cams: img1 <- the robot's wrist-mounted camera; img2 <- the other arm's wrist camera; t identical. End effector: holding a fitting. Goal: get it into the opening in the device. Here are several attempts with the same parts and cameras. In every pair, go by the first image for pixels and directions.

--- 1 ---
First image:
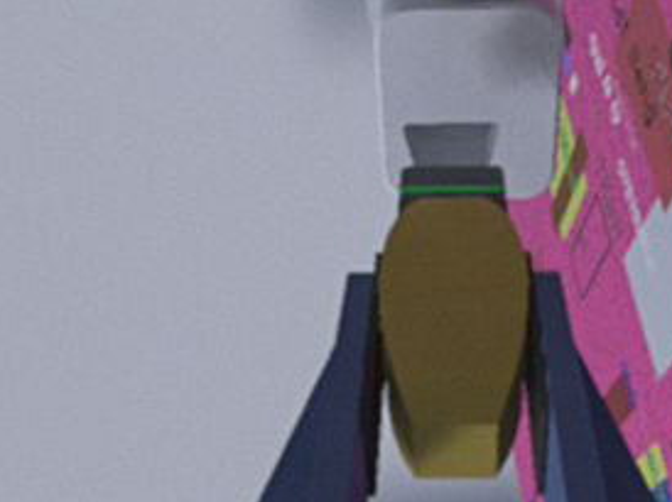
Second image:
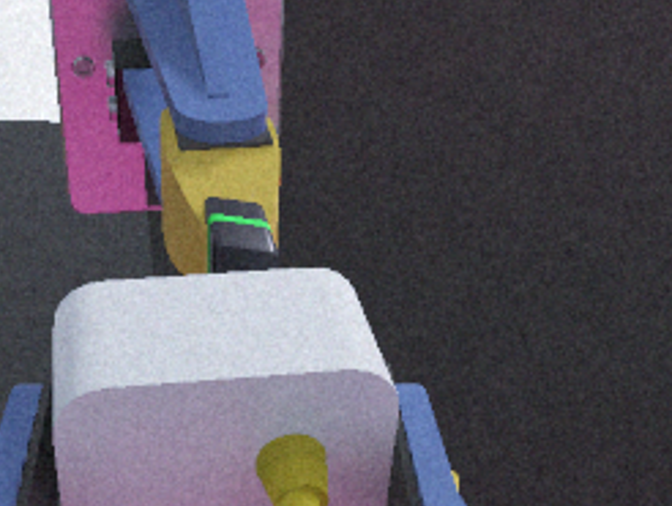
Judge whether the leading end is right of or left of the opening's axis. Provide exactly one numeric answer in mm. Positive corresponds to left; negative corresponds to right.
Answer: 0.0

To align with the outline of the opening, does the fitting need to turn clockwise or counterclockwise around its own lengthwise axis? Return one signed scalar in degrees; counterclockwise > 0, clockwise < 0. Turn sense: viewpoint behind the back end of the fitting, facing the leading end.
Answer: 0
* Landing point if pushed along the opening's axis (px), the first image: (451, 145)
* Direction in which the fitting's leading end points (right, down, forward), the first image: [0.01, -0.57, 0.82]
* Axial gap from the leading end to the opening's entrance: 11.7 mm

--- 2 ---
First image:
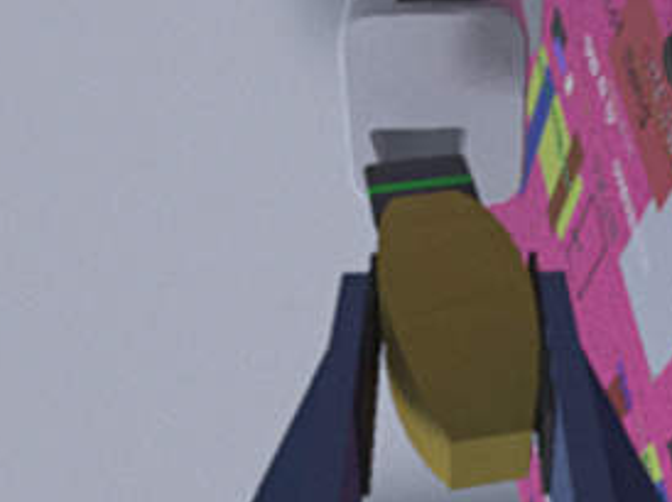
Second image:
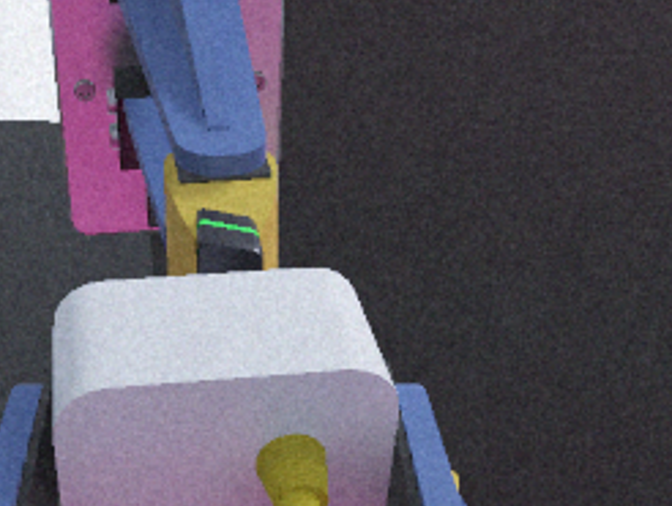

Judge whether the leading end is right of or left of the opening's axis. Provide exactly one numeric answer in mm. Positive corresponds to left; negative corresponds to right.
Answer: 0.5

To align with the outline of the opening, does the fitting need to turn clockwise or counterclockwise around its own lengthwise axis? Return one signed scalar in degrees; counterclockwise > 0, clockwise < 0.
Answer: 0
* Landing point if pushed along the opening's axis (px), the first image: (416, 140)
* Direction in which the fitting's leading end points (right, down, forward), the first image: [-0.17, -0.62, 0.76]
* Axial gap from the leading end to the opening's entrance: 11.0 mm

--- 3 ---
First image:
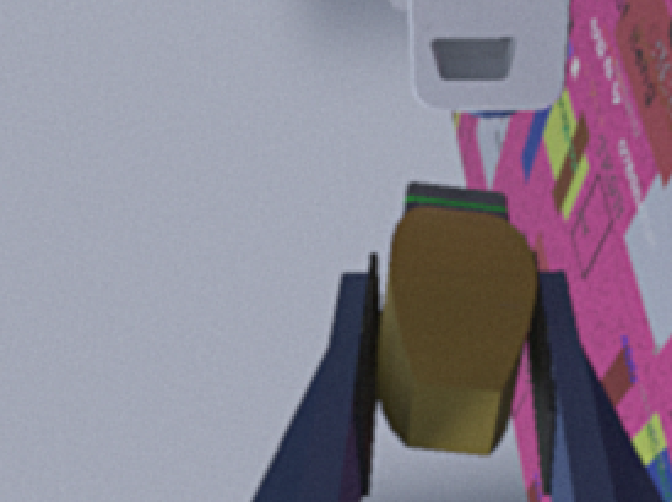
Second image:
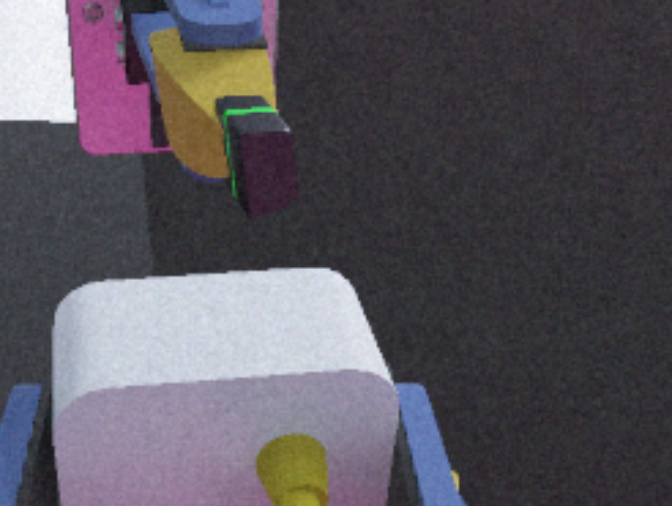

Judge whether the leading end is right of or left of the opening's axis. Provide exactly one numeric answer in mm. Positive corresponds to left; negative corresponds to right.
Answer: 4.1

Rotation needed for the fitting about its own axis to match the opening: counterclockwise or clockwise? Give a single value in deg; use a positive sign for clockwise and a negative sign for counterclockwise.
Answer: -8
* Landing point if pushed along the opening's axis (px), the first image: (452, 94)
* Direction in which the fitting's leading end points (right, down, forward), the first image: [0.02, -0.43, 0.90]
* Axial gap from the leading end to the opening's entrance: 36.0 mm
